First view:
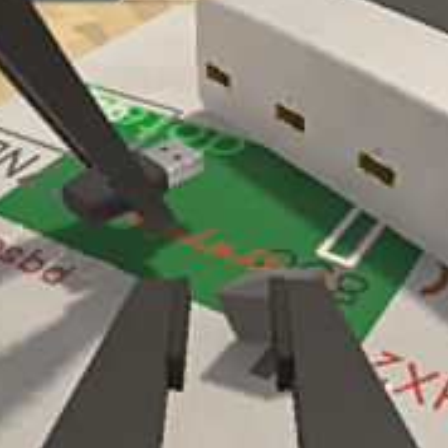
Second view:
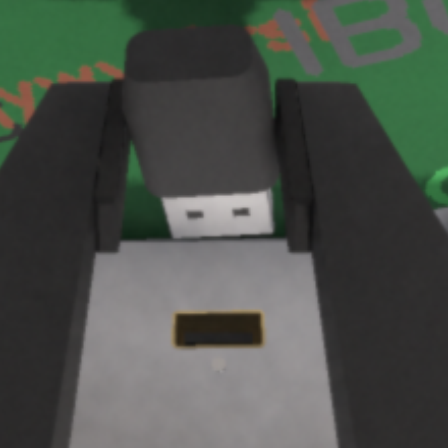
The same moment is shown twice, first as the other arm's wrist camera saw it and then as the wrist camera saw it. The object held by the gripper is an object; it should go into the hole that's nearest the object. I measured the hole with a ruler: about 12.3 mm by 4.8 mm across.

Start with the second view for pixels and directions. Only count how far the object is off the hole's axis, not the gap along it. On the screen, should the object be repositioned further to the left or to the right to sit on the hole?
It should be repositioned further to the left.

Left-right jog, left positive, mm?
0.9 mm

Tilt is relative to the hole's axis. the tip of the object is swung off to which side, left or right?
right
